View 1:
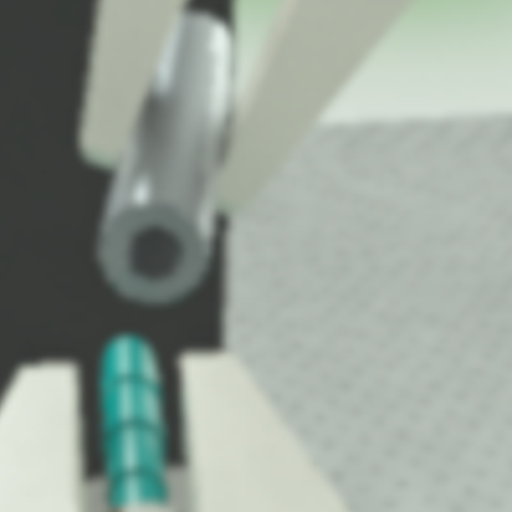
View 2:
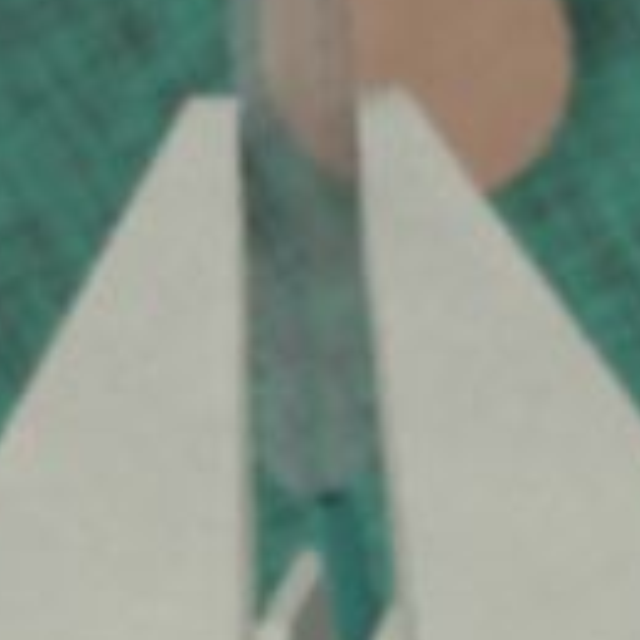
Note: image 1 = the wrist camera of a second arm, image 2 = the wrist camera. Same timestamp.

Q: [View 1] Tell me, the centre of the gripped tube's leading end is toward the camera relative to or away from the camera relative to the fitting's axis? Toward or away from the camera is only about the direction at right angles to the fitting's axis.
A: Toward
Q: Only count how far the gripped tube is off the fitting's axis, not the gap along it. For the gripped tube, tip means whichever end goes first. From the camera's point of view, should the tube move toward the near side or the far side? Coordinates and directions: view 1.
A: Toward the far side.
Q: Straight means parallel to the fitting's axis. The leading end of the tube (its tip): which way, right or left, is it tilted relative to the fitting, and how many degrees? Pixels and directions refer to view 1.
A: Left, 6°
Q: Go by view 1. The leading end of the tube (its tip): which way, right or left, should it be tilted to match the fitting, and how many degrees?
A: Right, 6°
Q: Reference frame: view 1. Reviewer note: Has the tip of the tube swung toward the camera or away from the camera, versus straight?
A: The tip has swung 4° toward the camera.
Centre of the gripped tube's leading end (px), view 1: [153, 253]
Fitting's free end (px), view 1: [128, 358]
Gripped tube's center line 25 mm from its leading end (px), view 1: [173, 149]
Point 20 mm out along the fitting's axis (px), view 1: [120, 248]
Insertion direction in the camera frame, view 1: [0.08, 0.37, -0.92]
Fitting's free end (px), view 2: [331, 496]
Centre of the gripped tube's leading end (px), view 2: [319, 460]
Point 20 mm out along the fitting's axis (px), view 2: [287, 302]
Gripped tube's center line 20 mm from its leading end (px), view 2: [305, 249]
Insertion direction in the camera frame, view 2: [0.17, 0.90, 0.40]
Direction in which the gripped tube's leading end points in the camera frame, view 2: [0.04, 0.92, 0.39]
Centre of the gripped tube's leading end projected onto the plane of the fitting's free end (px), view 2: [337, 539]
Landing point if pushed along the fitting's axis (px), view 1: [158, 299]
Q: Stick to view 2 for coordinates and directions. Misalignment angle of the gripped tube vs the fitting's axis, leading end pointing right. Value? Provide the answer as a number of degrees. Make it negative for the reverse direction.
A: -7
